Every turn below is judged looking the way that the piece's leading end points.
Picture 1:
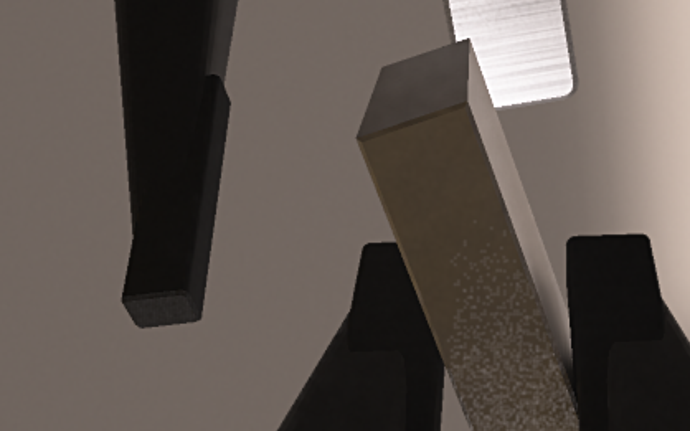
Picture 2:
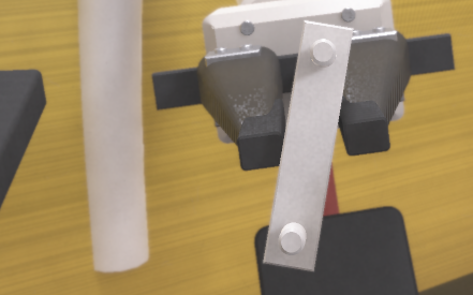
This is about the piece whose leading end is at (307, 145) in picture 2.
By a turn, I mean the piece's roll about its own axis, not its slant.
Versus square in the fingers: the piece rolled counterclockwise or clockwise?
Counterclockwise
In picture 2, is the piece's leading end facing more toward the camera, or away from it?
Toward
